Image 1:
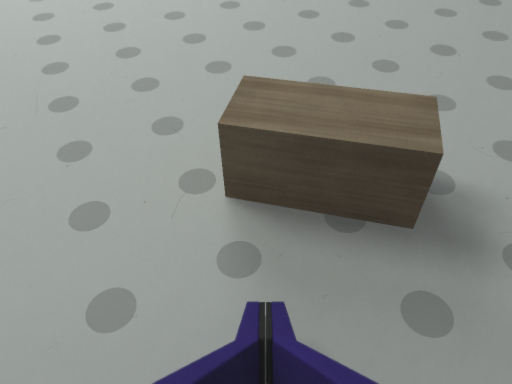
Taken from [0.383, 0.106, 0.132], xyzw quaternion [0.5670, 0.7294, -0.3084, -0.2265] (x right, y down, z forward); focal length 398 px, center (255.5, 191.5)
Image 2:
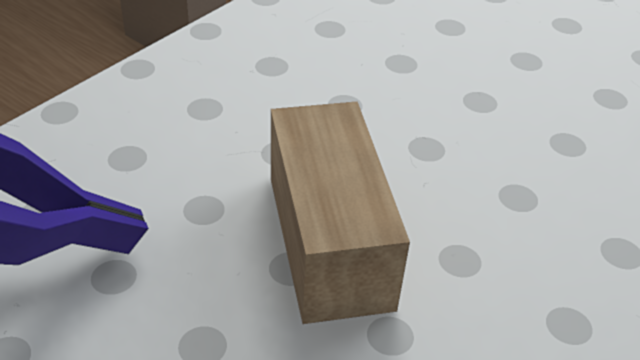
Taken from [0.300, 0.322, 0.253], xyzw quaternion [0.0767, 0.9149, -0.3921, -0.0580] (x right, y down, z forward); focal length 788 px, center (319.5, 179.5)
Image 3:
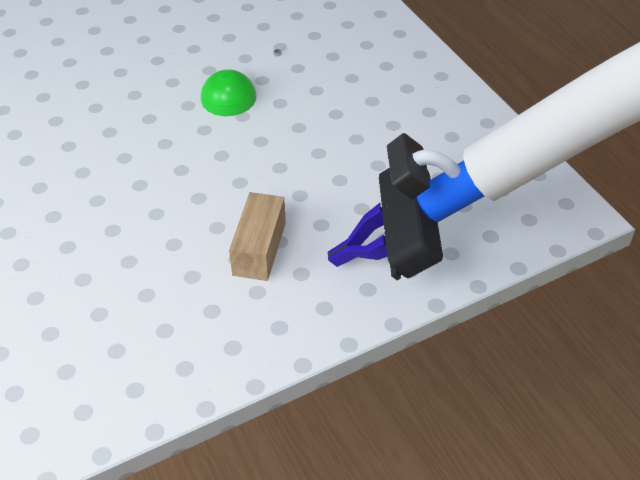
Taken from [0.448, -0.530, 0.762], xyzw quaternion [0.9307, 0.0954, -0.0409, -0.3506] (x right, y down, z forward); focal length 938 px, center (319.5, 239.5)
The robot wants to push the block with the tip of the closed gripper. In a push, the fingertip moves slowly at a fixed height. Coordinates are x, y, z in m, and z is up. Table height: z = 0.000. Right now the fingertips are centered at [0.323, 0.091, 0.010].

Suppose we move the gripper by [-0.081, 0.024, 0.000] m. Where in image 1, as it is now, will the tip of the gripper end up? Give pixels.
[358, 173]

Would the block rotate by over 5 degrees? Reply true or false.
true

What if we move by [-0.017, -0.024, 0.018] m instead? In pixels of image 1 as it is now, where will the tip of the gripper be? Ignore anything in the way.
[209, 235]
